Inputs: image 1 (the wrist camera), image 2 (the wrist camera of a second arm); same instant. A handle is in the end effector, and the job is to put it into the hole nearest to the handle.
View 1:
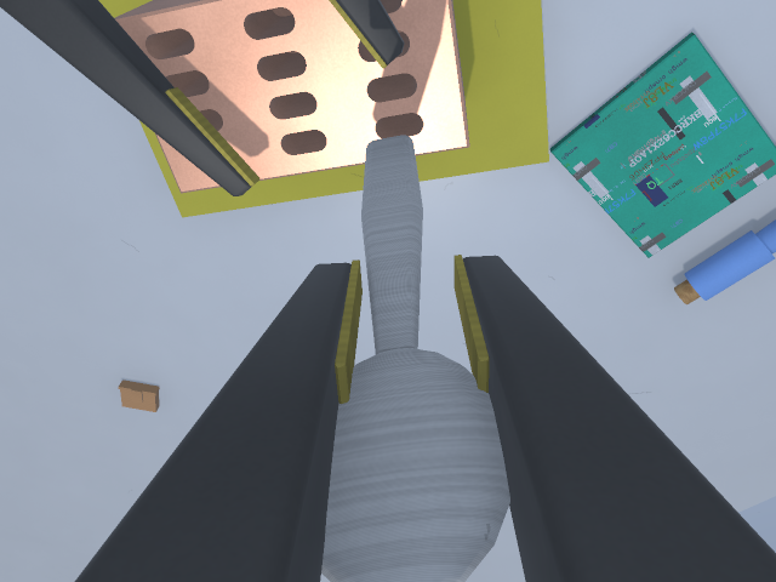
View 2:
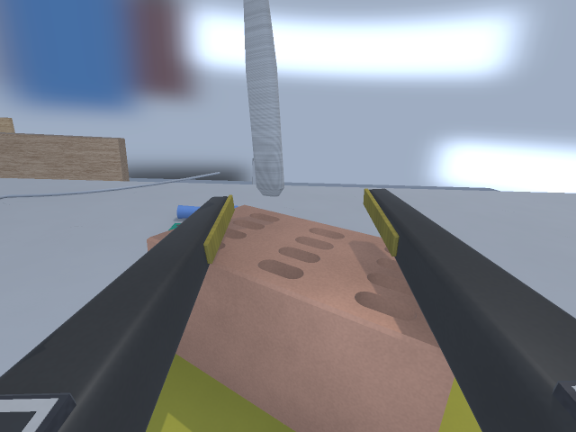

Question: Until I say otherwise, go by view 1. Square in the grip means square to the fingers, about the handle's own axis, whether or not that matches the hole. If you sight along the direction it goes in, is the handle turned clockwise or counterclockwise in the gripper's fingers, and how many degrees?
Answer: Counterclockwise, 7.0 degrees
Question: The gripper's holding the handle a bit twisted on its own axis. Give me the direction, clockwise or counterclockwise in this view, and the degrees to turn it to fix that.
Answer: Clockwise, 7.0°
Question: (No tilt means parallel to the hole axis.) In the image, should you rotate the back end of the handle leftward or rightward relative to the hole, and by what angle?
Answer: Leftward, 3.9°
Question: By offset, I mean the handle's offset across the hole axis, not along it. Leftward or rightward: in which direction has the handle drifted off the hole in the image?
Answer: Leftward
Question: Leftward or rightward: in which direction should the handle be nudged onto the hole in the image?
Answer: Rightward
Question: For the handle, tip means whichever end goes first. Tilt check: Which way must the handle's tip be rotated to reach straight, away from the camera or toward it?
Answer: The tip must be rotated 5.1° toward the camera.
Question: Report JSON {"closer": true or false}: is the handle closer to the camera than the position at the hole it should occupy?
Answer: {"closer": false}
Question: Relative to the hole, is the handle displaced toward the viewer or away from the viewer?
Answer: Away from the viewer
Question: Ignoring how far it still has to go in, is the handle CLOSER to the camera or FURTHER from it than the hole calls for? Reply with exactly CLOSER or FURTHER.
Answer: FURTHER
